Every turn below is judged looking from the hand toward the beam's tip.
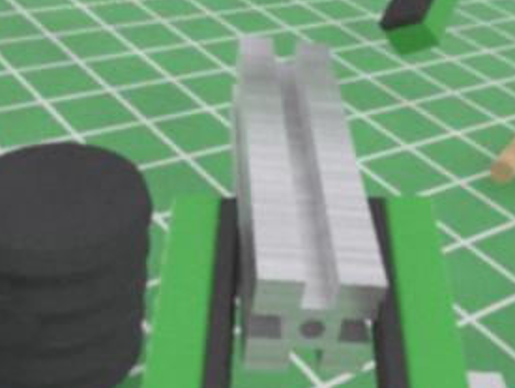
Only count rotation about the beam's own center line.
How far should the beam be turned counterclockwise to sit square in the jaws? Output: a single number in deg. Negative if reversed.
9

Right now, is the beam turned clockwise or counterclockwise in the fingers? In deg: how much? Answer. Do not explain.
9 degrees clockwise
